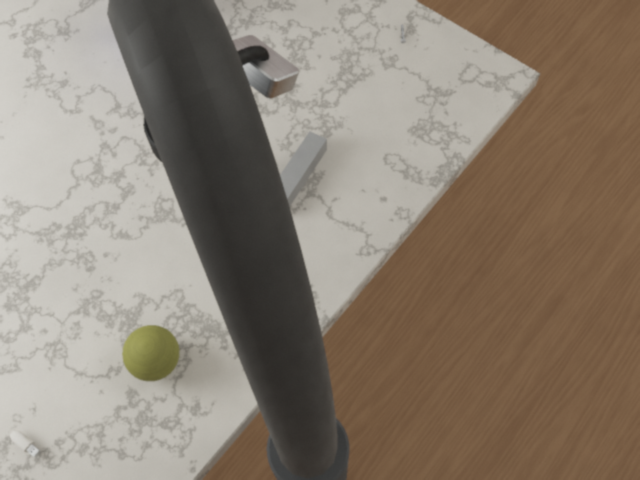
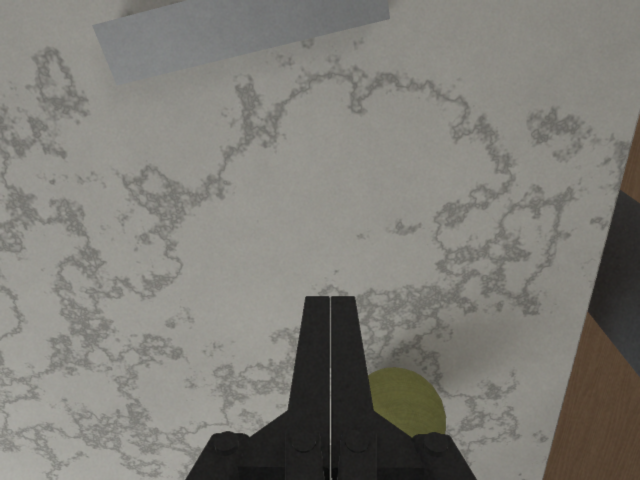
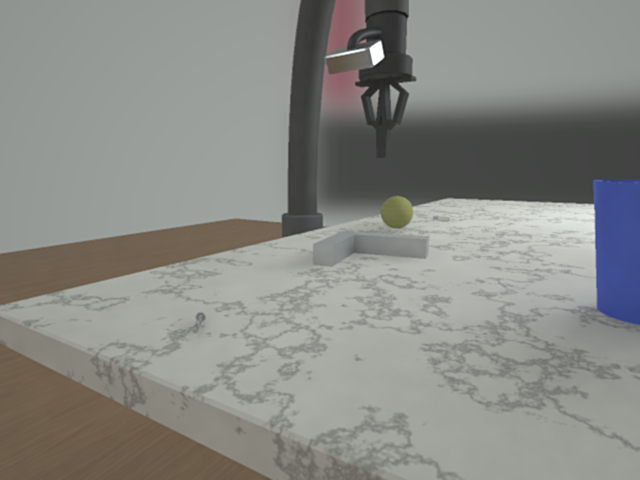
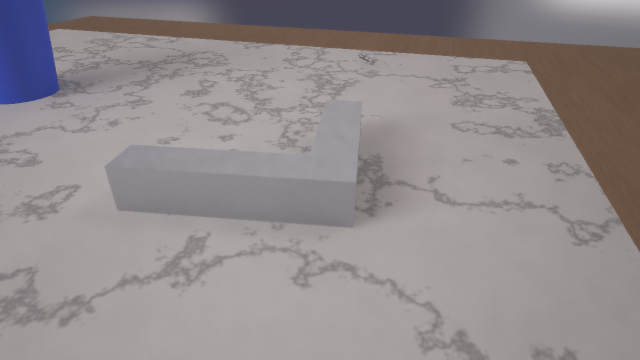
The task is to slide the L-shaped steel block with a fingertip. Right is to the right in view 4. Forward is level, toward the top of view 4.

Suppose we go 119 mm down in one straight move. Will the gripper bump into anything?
No
